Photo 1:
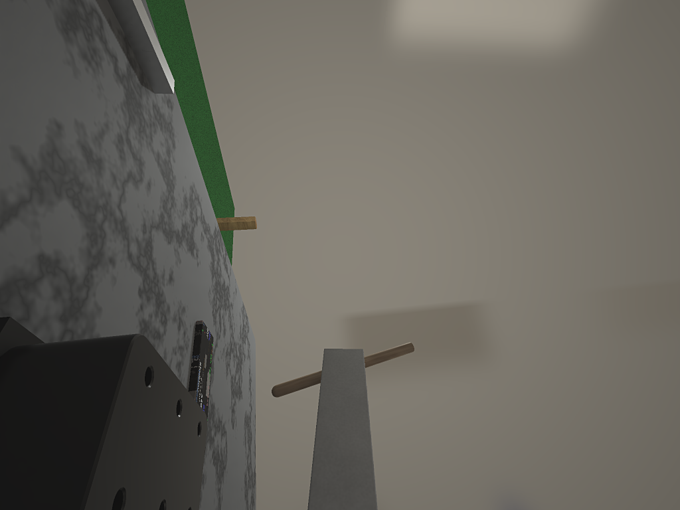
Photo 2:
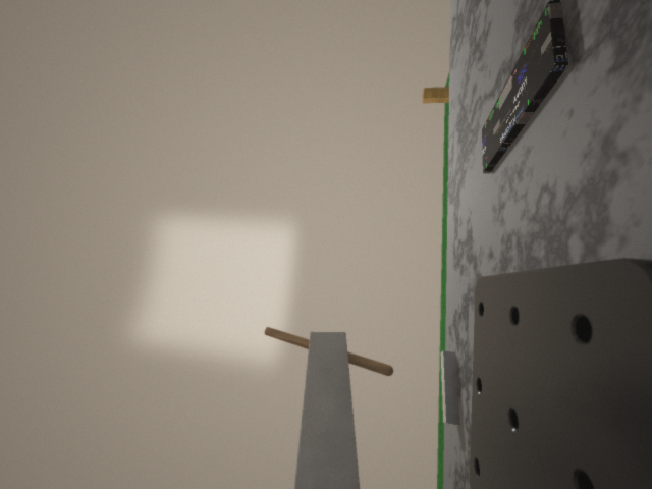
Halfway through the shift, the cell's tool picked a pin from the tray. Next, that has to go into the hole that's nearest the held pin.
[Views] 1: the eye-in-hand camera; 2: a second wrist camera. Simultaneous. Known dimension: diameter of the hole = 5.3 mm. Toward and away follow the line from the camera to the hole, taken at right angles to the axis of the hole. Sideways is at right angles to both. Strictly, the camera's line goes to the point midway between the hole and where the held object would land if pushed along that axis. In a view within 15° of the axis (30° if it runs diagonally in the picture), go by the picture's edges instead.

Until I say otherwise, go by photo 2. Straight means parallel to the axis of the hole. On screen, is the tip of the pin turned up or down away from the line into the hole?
down
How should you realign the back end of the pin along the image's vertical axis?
Tilt it down
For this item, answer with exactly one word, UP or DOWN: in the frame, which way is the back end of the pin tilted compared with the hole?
UP
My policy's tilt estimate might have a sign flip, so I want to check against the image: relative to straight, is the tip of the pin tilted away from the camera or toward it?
The tip is tilted toward the camera.
